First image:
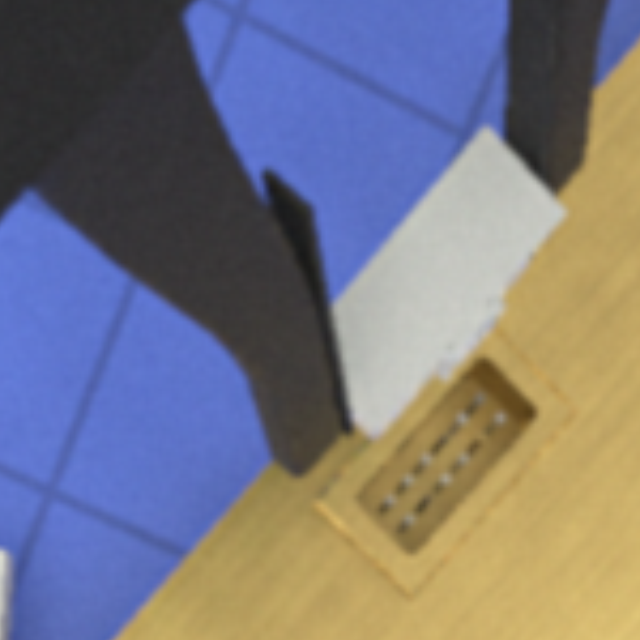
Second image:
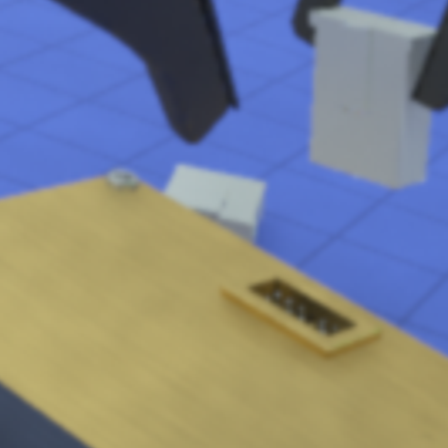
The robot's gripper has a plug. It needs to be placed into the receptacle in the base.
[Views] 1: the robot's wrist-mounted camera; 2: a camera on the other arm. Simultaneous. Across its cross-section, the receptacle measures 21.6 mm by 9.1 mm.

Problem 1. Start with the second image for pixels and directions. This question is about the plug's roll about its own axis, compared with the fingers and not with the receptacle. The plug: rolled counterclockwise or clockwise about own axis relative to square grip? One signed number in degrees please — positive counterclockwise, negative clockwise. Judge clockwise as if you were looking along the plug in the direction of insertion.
0
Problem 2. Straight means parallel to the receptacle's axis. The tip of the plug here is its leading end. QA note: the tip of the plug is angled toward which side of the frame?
Right
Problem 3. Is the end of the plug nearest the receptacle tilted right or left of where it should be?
right
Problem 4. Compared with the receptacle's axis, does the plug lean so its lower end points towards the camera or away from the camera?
towards
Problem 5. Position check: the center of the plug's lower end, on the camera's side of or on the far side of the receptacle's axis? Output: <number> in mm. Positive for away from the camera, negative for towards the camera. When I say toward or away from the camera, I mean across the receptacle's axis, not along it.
7.1
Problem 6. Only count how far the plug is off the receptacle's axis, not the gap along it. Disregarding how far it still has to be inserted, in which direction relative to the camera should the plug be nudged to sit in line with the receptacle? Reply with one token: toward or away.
toward
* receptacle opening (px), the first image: [446, 456]
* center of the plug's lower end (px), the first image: [416, 323]
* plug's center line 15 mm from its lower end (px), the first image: [423, 300]
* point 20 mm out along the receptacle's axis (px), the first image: [475, 421]
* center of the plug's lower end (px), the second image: [366, 171]
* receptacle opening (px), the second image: [301, 306]
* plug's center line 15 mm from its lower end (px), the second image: [372, 84]
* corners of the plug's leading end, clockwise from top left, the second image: [307, 161], [338, 153], [427, 181], [396, 190]
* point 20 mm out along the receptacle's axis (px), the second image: [319, 204]
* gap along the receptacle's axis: 24.8 mm
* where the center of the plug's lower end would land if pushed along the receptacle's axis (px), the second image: [342, 297]
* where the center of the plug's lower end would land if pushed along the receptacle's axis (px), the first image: [388, 381]
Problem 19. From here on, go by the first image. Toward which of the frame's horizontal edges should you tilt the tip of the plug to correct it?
Toward the bottom edge
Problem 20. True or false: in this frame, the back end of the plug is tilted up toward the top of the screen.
False
